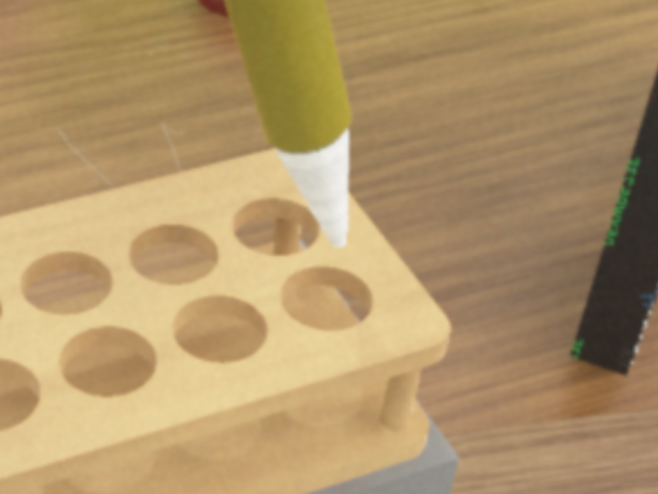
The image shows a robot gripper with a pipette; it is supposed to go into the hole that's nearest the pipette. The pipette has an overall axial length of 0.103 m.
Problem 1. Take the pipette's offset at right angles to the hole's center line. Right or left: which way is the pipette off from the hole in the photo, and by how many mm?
Right, 0.8 mm

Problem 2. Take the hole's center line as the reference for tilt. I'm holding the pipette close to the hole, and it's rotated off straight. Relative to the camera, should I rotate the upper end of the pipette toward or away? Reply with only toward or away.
away

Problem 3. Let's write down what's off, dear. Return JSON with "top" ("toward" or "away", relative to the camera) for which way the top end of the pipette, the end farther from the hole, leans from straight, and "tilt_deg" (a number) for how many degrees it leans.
{"top": "toward", "tilt_deg": 3}

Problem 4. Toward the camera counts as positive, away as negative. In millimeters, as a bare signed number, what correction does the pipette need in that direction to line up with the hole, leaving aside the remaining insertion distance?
2.7

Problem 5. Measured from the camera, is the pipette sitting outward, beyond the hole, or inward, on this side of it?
Outward

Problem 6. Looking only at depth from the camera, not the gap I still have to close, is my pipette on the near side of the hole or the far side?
It's on the far side.

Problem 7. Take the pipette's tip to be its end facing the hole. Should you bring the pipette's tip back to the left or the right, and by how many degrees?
The left, 16°

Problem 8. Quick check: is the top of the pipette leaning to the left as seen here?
Yes.
